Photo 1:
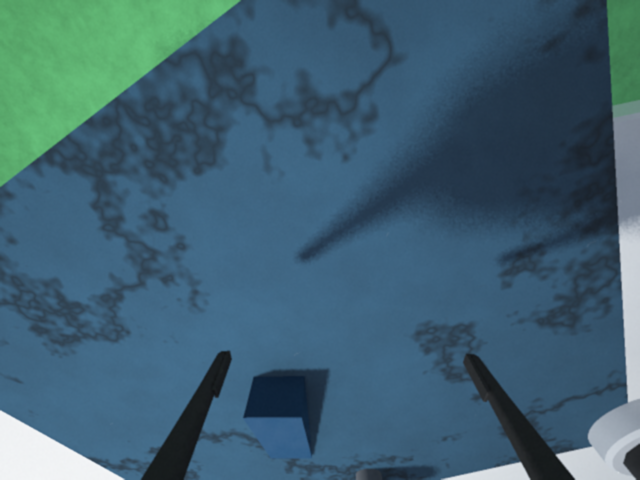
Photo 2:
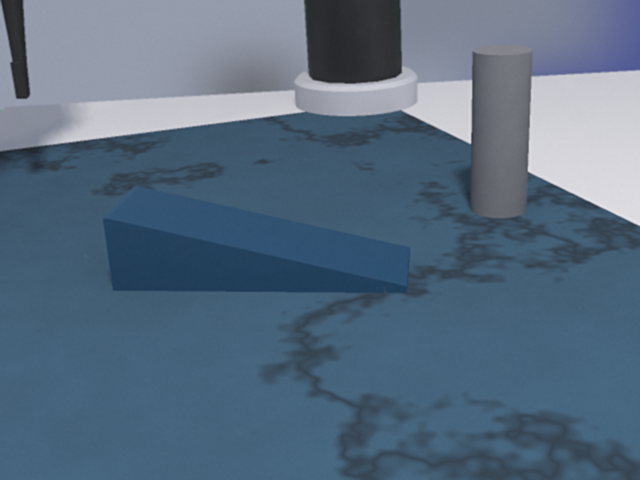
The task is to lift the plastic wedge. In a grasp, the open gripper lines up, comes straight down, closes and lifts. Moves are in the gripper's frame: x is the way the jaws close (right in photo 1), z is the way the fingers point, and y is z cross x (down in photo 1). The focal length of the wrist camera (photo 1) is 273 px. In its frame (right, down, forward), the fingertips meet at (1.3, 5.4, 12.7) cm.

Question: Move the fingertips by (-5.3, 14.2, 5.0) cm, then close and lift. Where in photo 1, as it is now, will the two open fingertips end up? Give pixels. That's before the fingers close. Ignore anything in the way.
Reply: (212, 418) and (336, 420)

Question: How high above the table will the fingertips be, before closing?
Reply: 0.3 cm

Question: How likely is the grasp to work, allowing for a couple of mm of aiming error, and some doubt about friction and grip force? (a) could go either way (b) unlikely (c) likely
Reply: c
